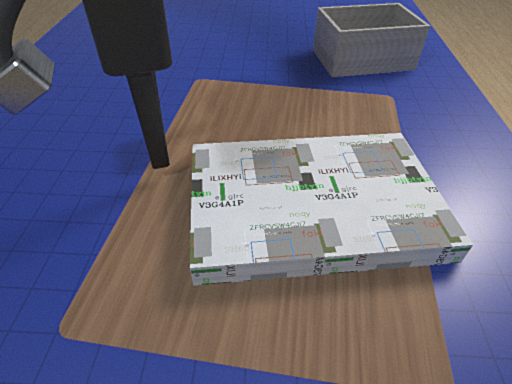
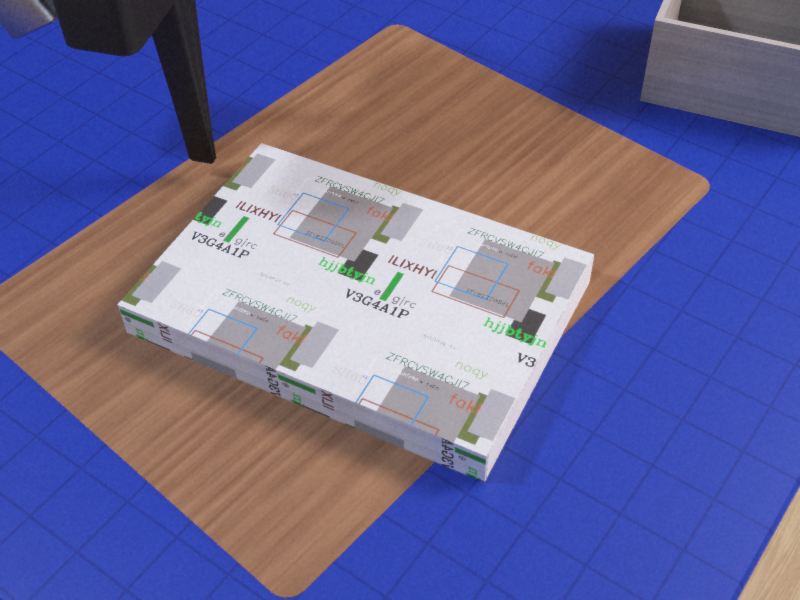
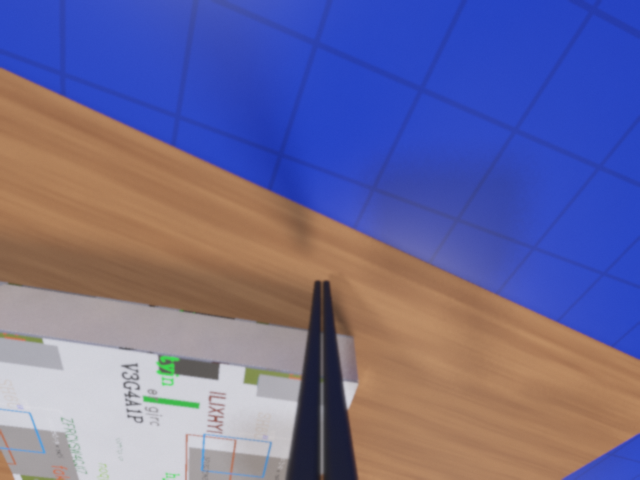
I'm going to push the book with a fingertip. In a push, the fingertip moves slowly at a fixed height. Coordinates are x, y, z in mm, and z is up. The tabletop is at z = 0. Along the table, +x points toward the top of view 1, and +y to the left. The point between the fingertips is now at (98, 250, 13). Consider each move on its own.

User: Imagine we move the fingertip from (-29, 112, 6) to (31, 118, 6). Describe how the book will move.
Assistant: It slides along with almost no turn.

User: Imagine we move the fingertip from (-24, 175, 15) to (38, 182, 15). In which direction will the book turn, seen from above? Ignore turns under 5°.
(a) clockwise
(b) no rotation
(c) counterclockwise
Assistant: a

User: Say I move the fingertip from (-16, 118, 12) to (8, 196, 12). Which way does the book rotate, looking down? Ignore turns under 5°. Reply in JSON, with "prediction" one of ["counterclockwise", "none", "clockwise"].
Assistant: {"prediction": "clockwise"}

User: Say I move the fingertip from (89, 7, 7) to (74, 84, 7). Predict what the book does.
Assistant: It slides along with almost no turn.

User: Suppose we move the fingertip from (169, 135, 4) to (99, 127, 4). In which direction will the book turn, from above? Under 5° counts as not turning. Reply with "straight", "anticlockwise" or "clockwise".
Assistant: straight

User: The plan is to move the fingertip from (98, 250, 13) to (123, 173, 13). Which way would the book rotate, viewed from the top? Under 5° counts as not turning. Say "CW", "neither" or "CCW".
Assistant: CW

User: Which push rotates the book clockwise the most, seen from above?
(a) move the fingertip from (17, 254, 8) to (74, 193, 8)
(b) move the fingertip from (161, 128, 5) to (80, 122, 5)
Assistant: (a)

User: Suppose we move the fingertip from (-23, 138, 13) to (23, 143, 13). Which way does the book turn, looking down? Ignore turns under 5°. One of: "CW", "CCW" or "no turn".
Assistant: CW

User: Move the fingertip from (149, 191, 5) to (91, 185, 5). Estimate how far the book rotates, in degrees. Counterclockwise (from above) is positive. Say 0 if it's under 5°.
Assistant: 14

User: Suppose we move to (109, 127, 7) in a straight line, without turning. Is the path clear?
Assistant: No.

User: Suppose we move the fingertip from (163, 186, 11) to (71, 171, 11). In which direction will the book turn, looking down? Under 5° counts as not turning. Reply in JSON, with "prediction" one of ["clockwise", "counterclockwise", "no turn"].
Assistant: {"prediction": "counterclockwise"}

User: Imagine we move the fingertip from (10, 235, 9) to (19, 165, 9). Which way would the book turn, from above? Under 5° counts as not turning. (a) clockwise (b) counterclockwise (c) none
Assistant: b

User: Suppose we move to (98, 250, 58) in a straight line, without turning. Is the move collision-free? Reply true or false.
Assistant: true

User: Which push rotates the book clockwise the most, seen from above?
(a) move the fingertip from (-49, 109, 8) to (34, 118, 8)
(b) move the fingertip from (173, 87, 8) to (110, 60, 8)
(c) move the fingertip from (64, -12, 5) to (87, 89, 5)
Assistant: (b)
